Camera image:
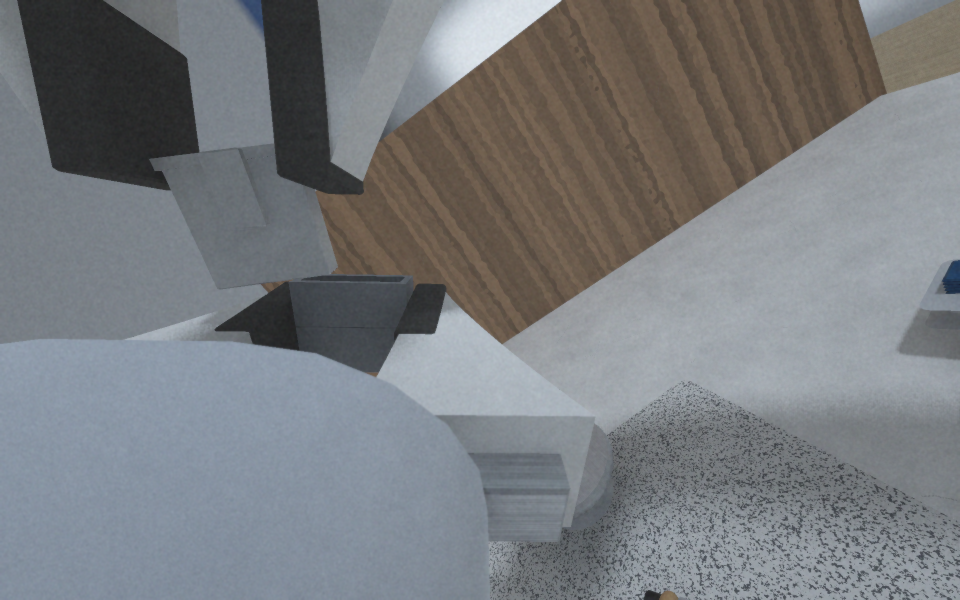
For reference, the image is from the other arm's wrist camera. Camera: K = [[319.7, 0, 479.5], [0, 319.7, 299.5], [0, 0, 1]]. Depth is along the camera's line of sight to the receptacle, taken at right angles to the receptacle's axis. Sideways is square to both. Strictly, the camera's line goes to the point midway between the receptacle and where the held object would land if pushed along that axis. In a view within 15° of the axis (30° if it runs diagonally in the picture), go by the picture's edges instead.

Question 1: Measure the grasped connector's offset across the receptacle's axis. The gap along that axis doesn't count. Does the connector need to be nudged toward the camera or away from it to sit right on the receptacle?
Away from it

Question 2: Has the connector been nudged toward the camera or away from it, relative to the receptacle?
Toward it

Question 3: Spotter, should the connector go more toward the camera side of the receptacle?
No

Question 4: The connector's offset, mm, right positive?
-15.5 mm

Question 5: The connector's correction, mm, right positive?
15.5 mm

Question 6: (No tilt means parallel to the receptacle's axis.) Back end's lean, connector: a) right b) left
b

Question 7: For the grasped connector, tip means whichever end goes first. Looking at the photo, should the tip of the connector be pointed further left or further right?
It should be pointed further left.

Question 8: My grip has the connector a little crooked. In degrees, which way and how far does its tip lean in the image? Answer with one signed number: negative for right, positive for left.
-10°
